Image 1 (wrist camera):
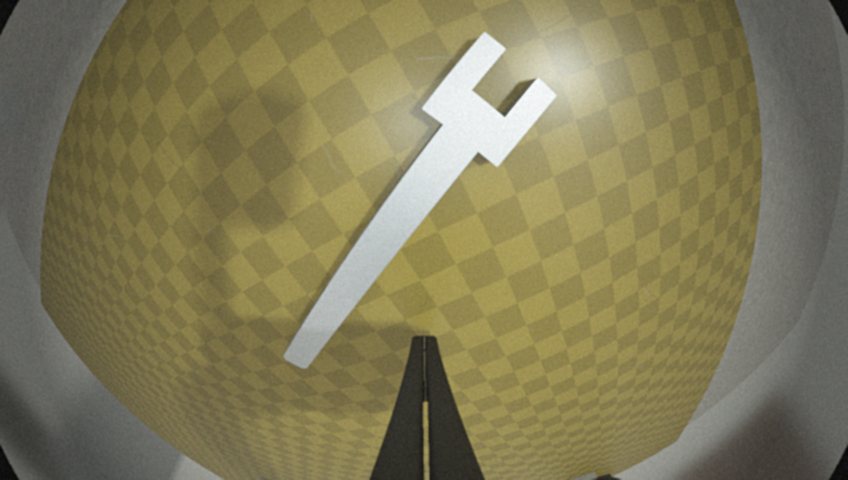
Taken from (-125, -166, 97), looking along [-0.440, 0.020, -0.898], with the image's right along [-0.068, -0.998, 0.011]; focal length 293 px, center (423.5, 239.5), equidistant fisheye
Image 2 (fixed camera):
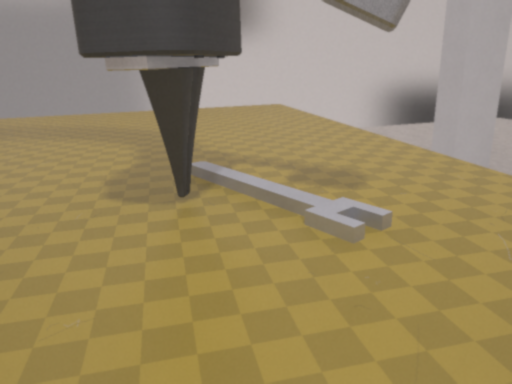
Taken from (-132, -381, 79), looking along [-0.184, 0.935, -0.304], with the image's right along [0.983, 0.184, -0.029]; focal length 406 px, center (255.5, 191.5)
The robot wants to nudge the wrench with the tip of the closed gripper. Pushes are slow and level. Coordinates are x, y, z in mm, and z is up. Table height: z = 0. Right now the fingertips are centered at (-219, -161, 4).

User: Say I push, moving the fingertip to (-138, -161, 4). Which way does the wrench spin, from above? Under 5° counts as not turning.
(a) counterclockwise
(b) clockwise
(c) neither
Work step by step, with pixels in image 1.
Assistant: The push goes from (424, 338) to (407, 147).
In image 1, it goes mostly up.
The center of mass is at (384, 233).
The push's line passes right of the center of mass.
Pushing up, right of the center of mass, turns it counterclockwise.
Answer: a

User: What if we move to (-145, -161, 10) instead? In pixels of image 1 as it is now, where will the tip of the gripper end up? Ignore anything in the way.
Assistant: (408, 172)

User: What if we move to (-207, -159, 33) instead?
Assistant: (418, 371)
